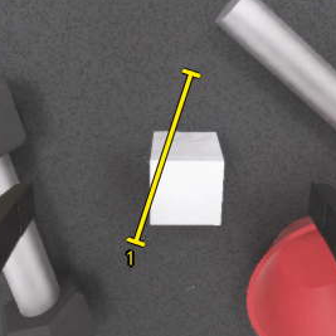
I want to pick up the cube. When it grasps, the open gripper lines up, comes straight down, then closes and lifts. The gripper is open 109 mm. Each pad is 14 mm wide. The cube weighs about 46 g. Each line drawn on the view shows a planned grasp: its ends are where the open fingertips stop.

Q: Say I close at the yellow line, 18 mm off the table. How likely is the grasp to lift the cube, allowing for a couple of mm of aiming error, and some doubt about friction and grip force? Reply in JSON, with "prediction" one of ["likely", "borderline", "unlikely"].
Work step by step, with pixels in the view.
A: Open fingertips: [135, 241] and [191, 73]
Way in: clear.
The fingers overlap it by 20 mm from their tips.
Width at the pads: 39 mm
Once gripped, the pads press on it about 5° from head-on.
Weight: about 46 g
Center of mass: [185, 175], 15 mm horizontally from the middle of where it's gripped
The pads can hold that.
Answer: {"prediction": "likely"}
